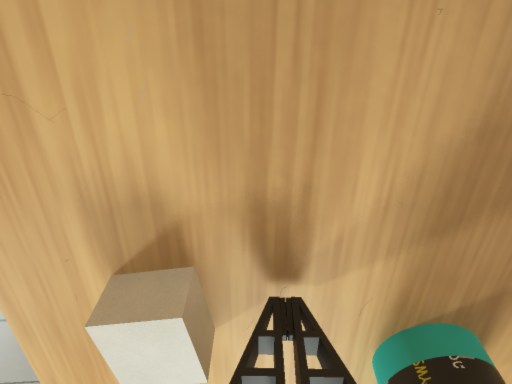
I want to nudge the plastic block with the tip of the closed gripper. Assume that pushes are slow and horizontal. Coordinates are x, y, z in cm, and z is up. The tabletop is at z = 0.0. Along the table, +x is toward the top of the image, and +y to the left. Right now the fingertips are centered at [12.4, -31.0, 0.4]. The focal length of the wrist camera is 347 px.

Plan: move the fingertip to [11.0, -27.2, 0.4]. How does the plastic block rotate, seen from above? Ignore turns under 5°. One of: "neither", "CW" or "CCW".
CW

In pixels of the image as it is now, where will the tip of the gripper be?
[191, 323]
